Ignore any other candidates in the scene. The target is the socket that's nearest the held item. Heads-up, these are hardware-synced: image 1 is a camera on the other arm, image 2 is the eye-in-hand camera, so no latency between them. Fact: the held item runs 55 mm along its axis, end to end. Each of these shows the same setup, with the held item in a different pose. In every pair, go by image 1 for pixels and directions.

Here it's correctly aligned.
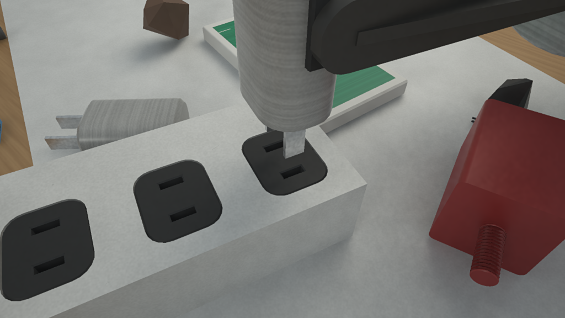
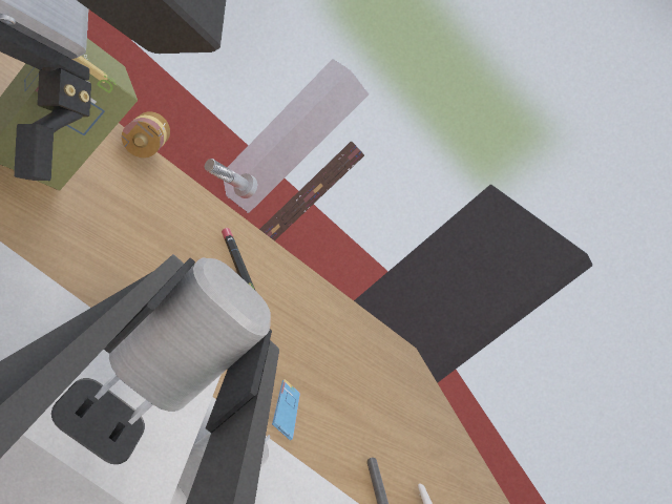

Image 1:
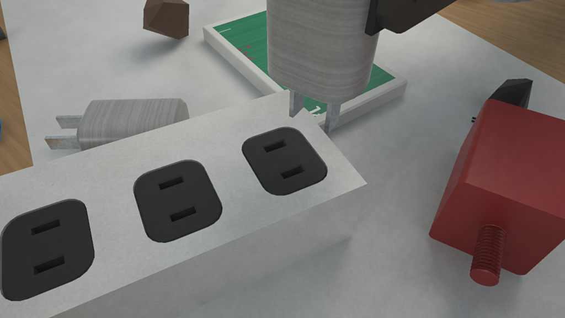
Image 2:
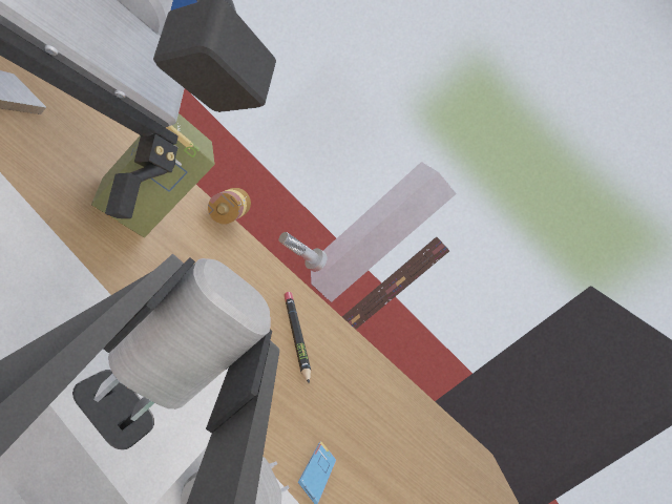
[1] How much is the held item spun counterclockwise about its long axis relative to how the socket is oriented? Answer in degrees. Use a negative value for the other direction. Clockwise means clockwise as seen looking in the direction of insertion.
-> 29
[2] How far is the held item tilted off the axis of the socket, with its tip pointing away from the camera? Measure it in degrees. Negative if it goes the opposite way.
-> -1
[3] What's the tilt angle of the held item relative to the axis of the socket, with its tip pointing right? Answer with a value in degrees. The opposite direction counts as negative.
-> 0
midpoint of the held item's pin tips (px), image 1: (313, 120)
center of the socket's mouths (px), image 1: (283, 158)
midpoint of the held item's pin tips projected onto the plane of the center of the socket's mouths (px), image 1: (310, 146)

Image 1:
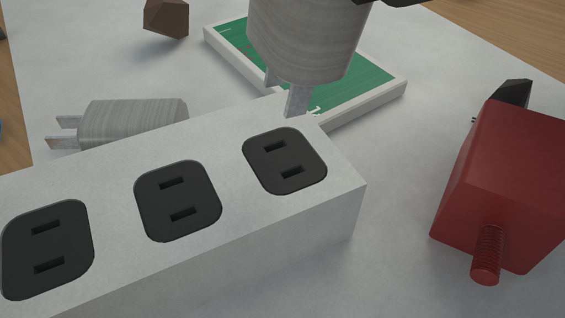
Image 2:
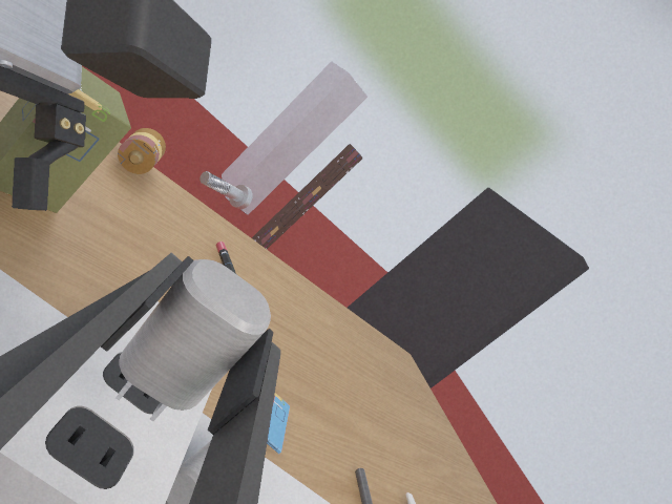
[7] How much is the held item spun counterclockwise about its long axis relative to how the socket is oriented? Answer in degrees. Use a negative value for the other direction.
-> 0
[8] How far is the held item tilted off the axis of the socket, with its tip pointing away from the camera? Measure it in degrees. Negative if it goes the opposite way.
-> 3
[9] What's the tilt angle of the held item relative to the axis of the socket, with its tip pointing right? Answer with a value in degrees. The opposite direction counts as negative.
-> -9
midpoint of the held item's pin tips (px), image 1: (283, 100)
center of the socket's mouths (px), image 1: (283, 158)
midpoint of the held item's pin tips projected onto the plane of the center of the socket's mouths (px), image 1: (282, 158)

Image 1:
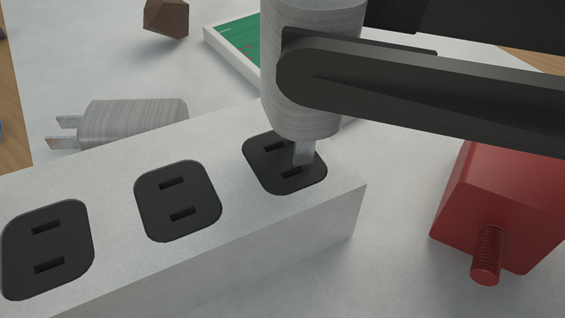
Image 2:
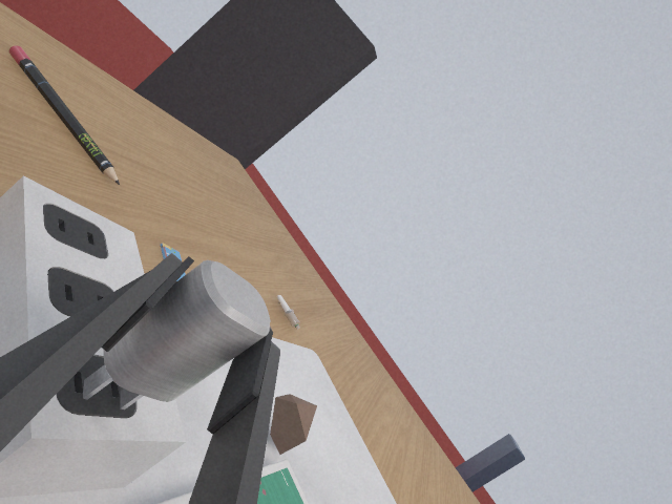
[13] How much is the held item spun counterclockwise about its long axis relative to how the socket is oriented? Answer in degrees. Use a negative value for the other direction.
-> -9
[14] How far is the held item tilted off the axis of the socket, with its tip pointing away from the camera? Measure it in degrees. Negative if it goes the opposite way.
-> -1
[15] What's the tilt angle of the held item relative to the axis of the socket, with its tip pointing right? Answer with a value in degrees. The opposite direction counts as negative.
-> -2
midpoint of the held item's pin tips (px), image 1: (296, 150)
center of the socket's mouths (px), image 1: (283, 158)
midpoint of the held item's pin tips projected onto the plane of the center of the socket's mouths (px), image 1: (296, 152)
